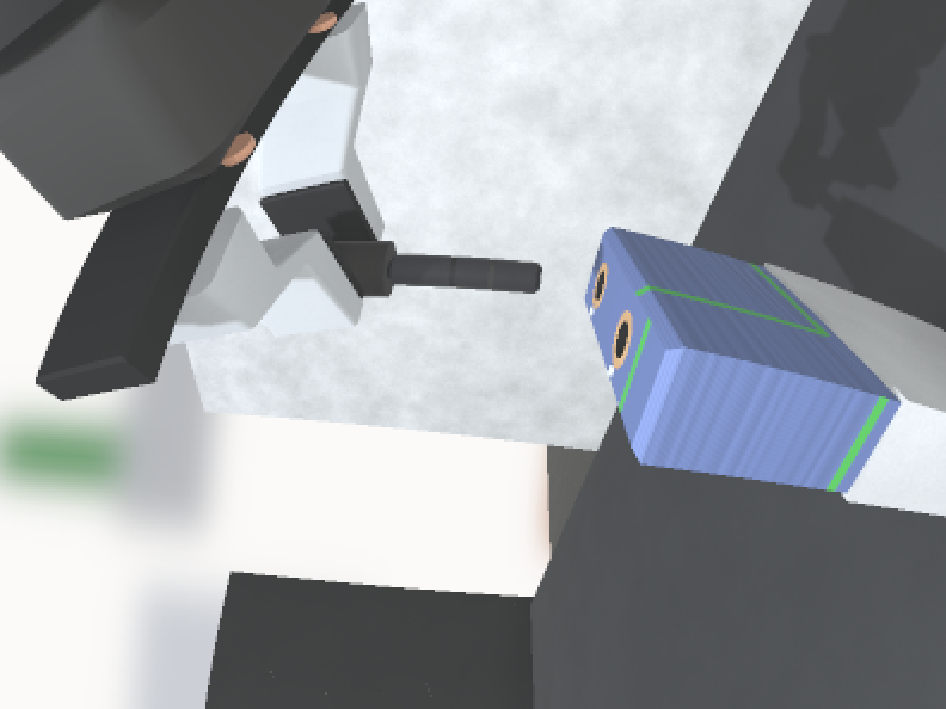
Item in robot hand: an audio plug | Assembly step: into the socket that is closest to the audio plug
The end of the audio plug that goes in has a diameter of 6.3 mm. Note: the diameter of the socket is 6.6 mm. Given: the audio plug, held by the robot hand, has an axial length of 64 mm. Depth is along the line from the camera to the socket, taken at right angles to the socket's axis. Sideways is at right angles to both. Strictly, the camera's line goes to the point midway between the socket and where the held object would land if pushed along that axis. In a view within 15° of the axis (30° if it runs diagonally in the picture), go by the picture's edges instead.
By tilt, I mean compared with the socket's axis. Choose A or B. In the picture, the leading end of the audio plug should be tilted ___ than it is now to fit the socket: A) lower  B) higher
A
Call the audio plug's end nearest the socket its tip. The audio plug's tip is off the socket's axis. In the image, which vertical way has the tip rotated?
Up
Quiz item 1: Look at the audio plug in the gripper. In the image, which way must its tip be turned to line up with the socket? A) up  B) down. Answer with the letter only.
B
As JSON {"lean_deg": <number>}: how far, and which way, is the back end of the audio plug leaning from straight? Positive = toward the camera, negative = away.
{"lean_deg": -5.8}
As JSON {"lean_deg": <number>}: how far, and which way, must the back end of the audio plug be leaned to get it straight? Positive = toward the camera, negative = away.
{"lean_deg": 5.8}
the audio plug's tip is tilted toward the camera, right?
yes
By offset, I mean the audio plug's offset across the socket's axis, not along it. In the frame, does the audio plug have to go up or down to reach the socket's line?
It has to go up in the frame.
